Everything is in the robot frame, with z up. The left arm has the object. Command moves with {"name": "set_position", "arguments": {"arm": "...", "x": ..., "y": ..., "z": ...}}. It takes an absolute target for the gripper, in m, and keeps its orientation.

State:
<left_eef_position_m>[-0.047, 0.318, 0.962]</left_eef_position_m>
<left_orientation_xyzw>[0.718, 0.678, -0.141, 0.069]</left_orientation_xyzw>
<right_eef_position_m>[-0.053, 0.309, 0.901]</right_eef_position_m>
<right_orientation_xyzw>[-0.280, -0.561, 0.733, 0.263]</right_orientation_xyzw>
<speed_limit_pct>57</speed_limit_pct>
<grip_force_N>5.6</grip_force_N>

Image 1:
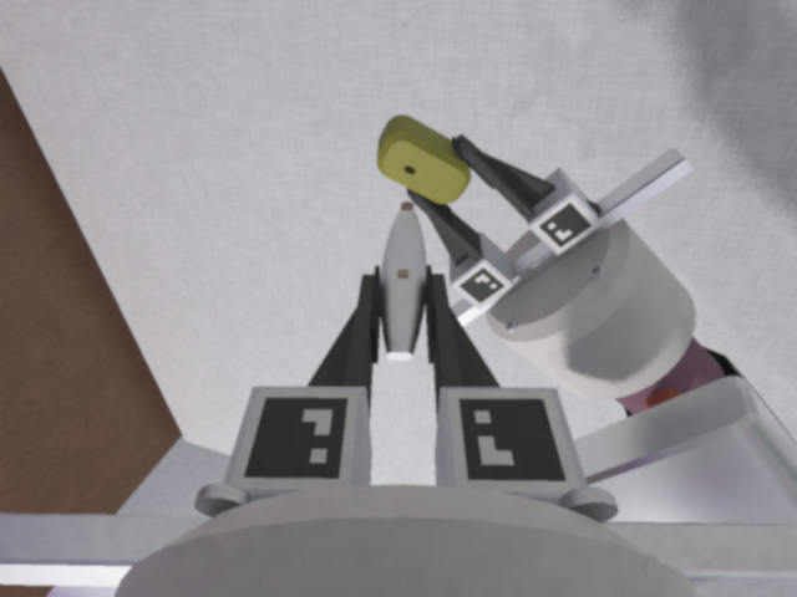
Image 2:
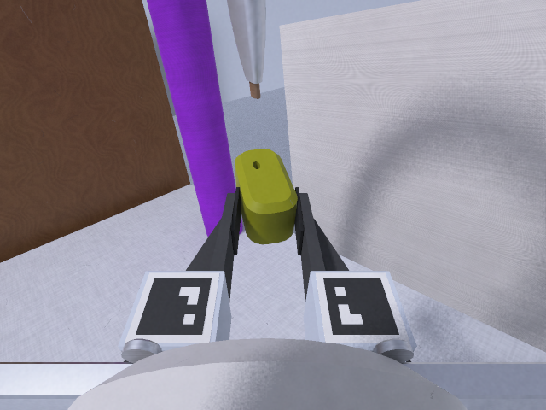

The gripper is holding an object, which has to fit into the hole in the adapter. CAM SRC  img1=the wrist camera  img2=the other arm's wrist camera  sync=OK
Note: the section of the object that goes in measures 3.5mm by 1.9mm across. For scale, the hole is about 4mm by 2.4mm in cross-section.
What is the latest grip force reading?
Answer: 5.6 N
